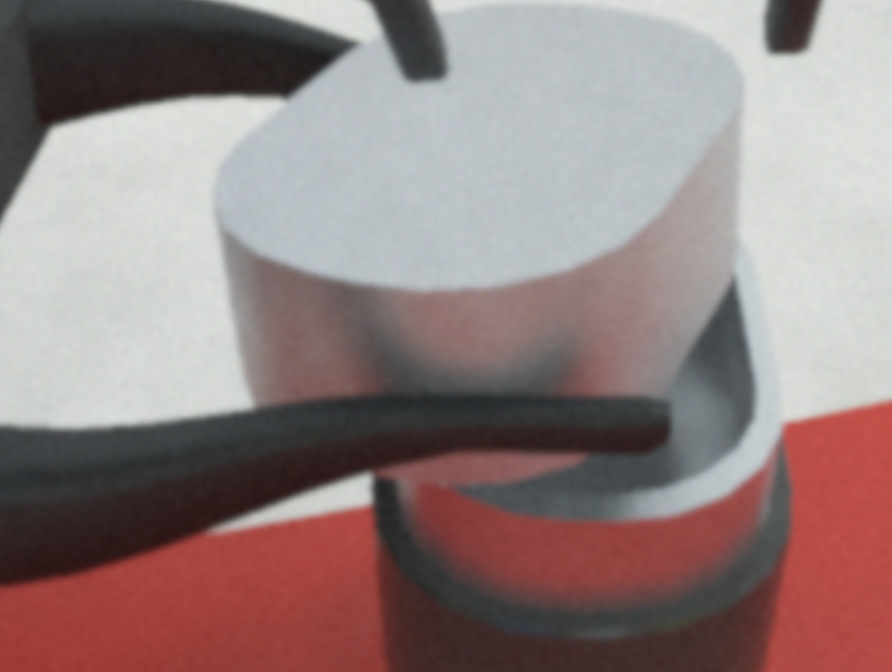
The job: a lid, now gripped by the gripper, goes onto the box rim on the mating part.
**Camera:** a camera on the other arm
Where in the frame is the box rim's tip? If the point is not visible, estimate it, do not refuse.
x=583, y=326

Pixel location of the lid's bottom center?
x=500, y=299

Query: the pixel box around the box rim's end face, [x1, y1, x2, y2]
[392, 177, 781, 521]

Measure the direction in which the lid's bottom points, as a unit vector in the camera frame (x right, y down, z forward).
[0.02, 0.84, 0.54]

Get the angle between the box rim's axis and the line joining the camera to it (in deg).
51

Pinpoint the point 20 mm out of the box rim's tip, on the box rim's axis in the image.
x=591, y=168

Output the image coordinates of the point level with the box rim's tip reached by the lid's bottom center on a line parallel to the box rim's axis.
x=500, y=321

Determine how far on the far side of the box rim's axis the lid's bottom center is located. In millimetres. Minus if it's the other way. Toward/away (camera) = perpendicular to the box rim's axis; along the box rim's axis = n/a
0.4

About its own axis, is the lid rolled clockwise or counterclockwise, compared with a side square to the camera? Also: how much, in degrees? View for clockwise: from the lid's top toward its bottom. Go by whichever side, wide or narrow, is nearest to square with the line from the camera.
27 degrees clockwise

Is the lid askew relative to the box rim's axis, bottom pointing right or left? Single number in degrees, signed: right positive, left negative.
3

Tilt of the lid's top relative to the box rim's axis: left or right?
Left

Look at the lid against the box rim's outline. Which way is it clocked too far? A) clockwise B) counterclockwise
A

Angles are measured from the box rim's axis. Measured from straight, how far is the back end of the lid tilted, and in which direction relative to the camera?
4°, away from the camera

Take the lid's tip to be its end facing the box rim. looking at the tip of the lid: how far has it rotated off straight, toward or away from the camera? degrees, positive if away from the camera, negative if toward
-4°

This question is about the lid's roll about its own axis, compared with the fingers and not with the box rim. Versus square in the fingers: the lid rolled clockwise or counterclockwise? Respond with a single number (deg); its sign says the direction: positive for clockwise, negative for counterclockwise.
25

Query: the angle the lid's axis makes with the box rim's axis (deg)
5
